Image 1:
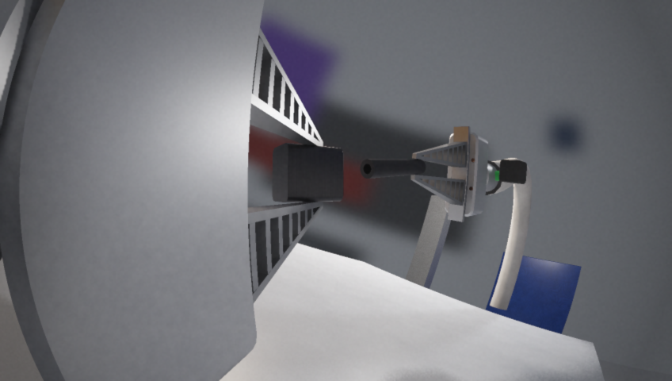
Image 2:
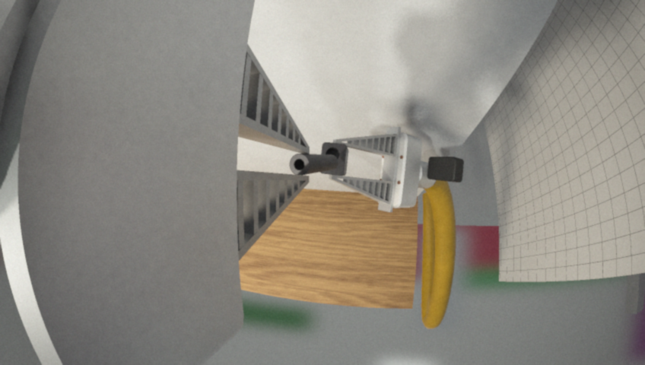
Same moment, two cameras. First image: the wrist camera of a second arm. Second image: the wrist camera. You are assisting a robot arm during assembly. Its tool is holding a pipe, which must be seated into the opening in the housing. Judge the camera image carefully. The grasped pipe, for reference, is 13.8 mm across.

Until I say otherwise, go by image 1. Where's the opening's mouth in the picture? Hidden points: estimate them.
[331, 181]
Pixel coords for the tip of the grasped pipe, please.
[367, 168]
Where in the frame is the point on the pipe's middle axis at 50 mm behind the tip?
[405, 167]
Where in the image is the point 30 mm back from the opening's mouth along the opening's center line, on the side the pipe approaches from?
[367, 182]
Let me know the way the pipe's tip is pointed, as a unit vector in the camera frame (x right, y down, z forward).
[-0.75, 0.09, -0.65]
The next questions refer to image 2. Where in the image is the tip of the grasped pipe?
[330, 162]
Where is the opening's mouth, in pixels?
[332, 154]
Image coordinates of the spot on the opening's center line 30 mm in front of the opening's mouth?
[328, 151]
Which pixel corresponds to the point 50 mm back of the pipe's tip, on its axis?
[312, 163]
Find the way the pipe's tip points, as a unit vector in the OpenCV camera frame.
[0.30, -0.10, 0.95]
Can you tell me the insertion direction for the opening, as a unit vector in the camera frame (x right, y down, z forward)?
[0.16, -0.02, 0.99]
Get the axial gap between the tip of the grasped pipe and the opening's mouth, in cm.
2.8 cm
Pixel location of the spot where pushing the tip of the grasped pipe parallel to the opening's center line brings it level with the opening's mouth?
[334, 164]
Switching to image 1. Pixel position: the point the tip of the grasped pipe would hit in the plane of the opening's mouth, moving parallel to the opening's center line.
[334, 166]
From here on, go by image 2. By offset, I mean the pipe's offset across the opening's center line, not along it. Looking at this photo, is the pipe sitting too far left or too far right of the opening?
It's sitting too far right.
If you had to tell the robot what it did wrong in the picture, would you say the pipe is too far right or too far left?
I'd say it's too far right.
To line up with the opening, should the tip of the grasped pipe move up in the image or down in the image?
Up
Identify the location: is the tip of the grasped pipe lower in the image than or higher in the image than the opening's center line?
Lower
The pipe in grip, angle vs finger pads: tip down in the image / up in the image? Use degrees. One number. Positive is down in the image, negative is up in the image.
-5
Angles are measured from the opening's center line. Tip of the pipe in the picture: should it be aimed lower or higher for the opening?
lower
